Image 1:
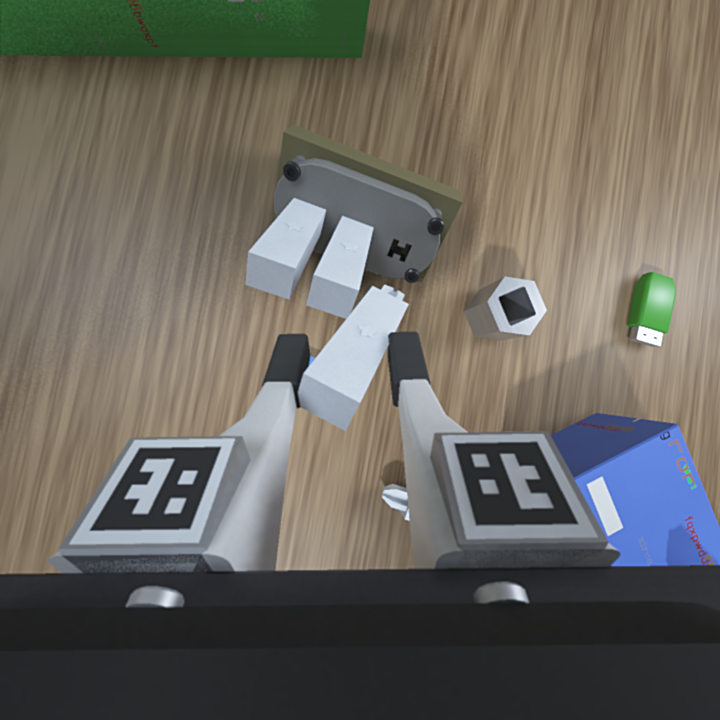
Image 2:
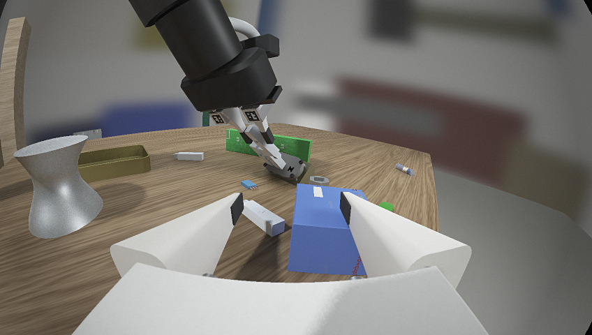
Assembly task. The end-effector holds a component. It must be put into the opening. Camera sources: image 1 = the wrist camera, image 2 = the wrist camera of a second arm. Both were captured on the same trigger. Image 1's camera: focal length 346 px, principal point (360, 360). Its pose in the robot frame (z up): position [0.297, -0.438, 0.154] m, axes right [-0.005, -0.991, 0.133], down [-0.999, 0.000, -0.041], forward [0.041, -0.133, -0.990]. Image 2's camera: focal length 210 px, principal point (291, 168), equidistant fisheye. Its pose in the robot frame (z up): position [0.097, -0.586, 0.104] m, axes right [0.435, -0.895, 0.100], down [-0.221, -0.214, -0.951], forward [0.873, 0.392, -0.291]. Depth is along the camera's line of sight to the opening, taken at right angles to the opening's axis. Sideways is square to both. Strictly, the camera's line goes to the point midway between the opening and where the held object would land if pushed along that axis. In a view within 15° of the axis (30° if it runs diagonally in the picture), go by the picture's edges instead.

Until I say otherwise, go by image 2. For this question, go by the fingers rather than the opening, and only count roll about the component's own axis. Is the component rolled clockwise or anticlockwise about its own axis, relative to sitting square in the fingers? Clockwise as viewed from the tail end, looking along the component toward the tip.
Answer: clockwise
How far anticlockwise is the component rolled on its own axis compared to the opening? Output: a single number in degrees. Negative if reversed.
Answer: 0
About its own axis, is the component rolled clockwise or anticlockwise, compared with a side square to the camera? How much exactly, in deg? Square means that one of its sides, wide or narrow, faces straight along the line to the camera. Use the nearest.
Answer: Unclear from this view: probably between 31° clockwise and 28° anticlockwise. A closer look or another angle would help.
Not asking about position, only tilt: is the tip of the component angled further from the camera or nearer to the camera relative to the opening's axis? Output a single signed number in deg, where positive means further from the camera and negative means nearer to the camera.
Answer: -13
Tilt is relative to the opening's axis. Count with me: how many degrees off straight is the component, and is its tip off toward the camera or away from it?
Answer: 13 degrees, toward the camera.
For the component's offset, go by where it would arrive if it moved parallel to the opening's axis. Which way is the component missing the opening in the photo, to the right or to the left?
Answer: It's missing it to the left.
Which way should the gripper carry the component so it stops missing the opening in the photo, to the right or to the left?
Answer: It should carry it to the right.
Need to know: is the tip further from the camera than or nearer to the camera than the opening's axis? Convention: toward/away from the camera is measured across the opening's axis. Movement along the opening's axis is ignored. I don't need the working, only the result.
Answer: nearer
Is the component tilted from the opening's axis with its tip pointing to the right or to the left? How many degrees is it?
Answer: right, 4°
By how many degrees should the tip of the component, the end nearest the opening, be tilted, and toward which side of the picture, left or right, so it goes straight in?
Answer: 4° to the left
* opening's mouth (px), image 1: (399, 250)
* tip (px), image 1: (393, 293)
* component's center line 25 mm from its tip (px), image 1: (370, 330)
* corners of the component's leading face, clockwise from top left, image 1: (391, 287), (399, 291), (396, 298), (388, 294)
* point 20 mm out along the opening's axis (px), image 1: (396, 275)
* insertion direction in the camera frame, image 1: [0.14, -0.68, 0.72]
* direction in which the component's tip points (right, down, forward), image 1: [0.35, -0.58, 0.73]
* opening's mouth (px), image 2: (290, 169)
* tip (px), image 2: (279, 158)
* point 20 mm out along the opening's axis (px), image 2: (283, 161)
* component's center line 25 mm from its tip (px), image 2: (267, 145)
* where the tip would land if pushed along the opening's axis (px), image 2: (290, 170)
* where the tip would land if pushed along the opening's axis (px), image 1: (398, 254)
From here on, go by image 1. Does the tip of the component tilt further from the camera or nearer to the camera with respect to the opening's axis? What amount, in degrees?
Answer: further, 4°
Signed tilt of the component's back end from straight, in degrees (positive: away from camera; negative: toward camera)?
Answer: -4°
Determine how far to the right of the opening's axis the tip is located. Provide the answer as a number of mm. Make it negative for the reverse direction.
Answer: -0.1
